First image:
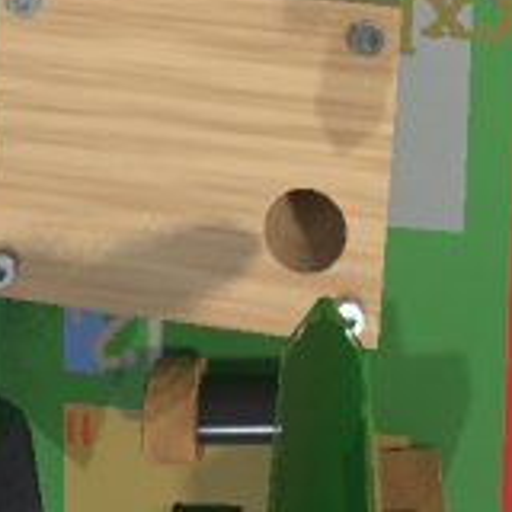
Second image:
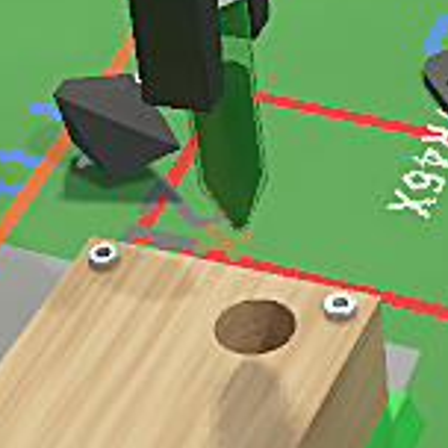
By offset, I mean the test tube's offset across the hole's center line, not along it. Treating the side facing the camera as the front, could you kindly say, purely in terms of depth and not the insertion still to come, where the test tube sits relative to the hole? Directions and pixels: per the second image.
Behind it

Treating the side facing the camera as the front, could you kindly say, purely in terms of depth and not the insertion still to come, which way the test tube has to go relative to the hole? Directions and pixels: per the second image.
Toward the front
